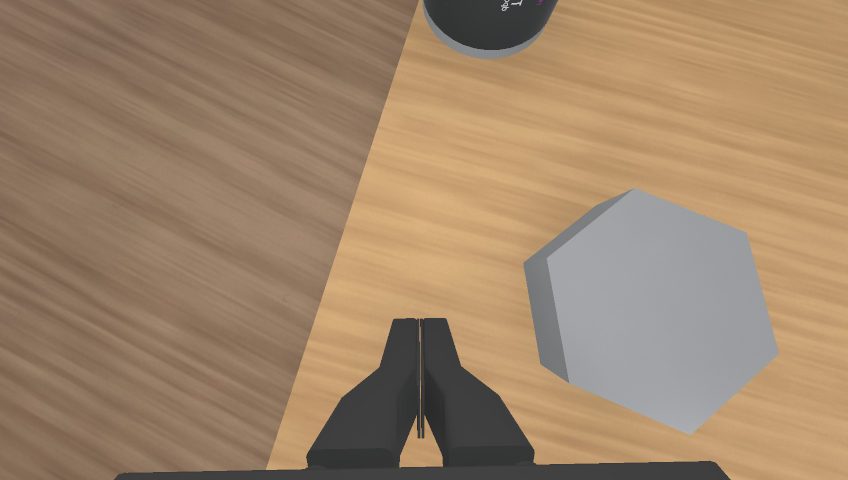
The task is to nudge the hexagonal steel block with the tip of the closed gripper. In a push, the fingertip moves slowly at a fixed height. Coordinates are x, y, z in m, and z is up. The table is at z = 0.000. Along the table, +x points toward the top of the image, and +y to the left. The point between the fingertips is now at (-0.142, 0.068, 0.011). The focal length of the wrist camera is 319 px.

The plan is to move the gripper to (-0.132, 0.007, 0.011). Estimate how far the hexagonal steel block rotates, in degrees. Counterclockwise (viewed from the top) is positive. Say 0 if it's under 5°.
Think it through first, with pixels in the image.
The push goes from (420, 341) to (608, 307).
In the image, it goes mostly right.
The center of mass is at (636, 303).
The push's line passes through the center of mass.
Pushing right, through the center of mass, slides it with almost no turn.
Answer: 0
